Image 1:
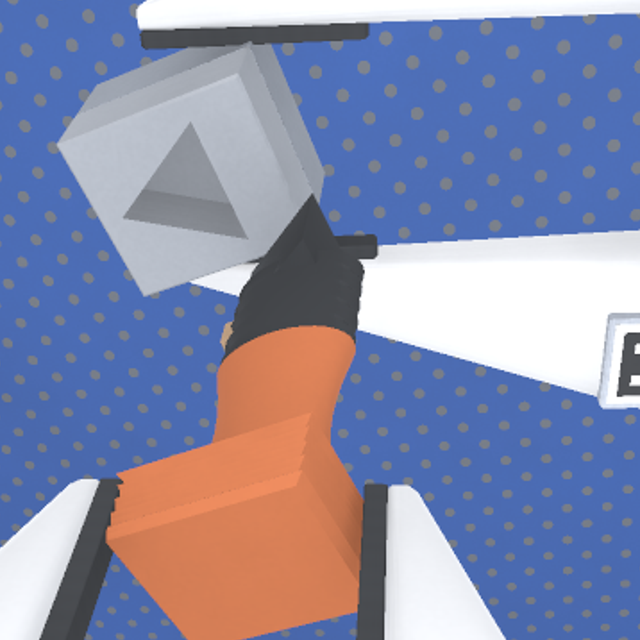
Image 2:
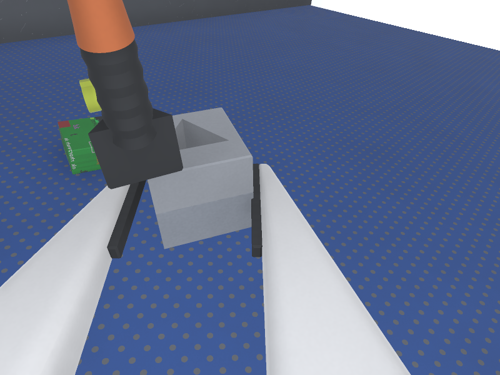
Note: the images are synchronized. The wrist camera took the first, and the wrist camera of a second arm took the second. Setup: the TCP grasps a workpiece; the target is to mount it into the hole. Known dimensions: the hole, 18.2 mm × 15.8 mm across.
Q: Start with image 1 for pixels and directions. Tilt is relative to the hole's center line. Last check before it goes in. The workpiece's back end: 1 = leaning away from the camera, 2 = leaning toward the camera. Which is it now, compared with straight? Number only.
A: 1
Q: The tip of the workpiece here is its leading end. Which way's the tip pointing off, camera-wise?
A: Toward the camera.
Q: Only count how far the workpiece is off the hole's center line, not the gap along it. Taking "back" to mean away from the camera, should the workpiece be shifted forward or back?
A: forward
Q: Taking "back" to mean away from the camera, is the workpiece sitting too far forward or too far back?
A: too far back
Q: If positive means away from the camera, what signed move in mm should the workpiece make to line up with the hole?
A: -1.0 mm
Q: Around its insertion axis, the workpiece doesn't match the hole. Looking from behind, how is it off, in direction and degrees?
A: Counter-clockwise by 3°
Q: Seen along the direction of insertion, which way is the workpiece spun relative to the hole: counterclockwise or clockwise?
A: It's spun counterclockwise.
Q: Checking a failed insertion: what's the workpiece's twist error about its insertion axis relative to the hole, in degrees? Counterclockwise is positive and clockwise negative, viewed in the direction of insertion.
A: 3°
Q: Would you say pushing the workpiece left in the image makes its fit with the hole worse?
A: No
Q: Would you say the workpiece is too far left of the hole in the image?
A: No
